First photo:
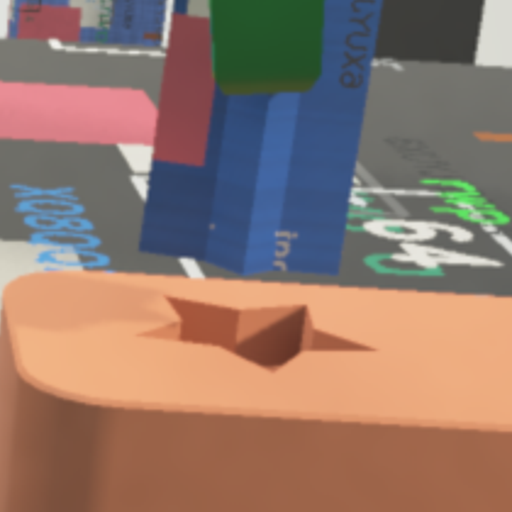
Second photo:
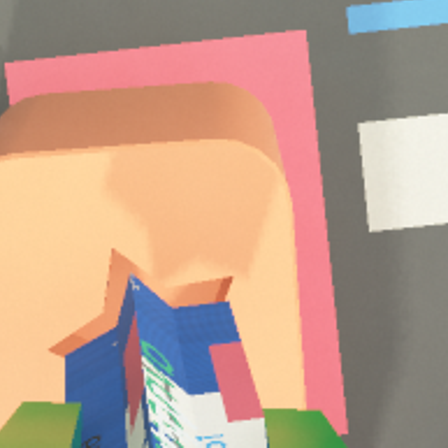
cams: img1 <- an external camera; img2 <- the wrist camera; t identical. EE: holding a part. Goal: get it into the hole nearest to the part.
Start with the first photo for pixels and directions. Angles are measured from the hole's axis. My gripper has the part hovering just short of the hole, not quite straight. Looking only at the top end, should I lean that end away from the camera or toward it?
Toward the camera.

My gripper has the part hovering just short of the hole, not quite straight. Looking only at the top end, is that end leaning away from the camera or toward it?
Away from the camera.

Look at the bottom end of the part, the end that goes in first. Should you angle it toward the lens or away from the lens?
away

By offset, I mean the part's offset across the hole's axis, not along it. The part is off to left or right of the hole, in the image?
Left
